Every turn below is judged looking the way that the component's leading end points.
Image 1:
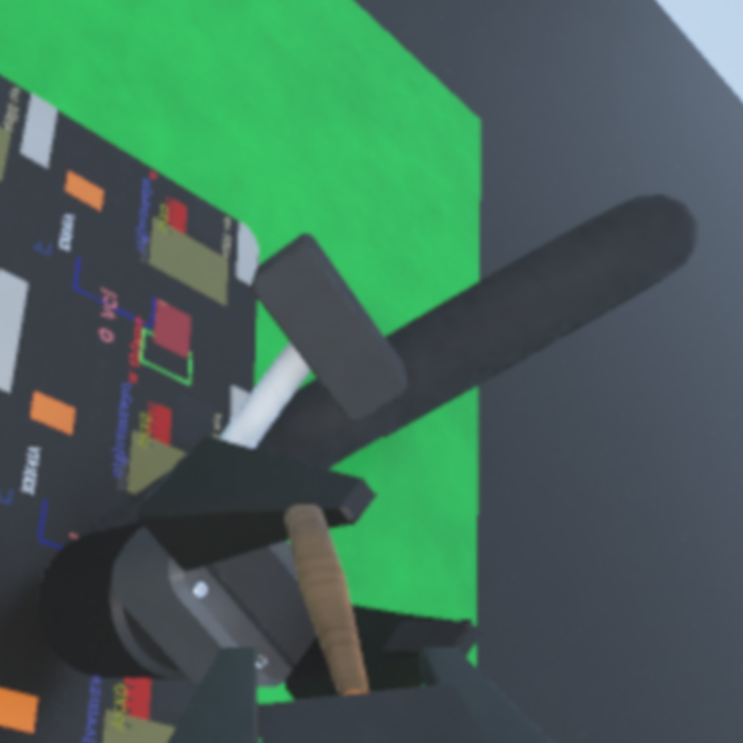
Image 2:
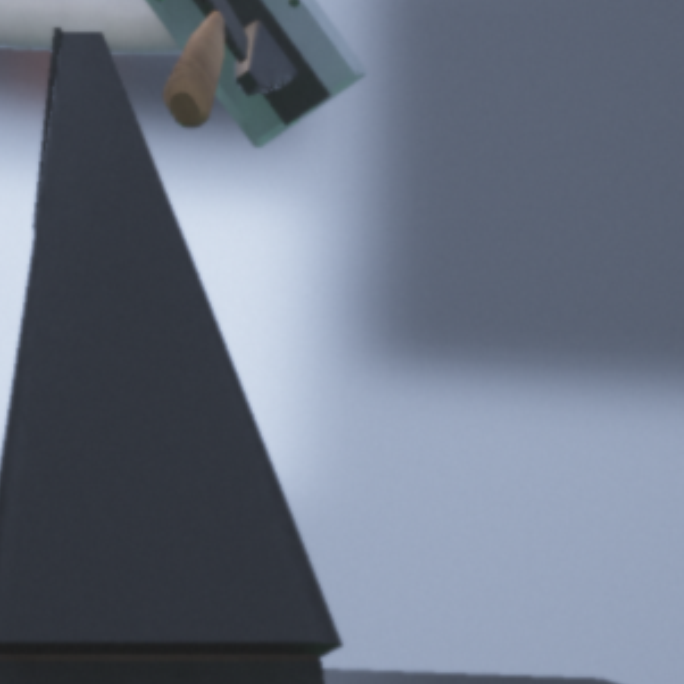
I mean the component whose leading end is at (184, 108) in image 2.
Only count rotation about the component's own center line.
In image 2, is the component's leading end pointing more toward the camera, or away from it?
Toward

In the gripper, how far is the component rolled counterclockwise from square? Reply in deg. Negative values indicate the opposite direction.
6
